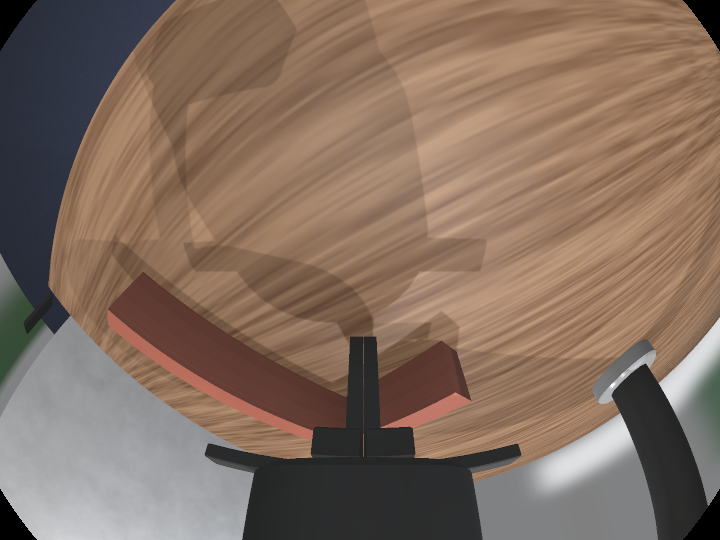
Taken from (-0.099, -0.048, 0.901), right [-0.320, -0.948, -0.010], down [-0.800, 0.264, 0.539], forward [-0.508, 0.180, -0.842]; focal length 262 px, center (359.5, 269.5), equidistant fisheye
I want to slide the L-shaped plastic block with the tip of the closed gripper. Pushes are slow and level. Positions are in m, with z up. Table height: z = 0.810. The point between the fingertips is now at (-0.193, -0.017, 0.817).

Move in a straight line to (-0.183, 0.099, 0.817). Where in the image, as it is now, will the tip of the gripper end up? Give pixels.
(190, 362)

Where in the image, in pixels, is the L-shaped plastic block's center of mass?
(294, 389)

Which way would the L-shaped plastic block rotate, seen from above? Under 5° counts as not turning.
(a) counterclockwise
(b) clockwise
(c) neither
a
